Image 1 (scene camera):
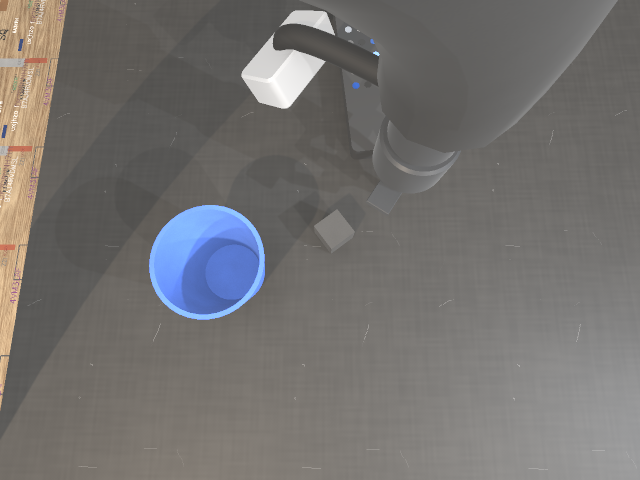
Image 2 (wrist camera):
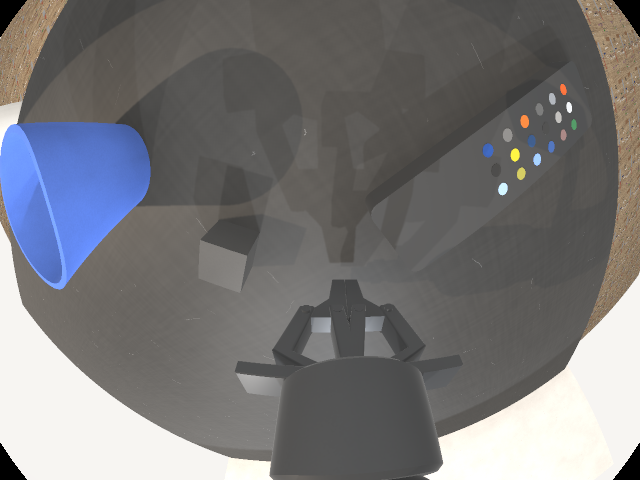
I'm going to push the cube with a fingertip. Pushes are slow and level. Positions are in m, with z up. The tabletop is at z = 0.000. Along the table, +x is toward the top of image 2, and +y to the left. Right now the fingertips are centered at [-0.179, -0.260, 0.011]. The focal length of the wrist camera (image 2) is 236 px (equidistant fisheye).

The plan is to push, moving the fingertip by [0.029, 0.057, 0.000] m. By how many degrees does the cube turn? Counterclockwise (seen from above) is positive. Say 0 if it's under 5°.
34
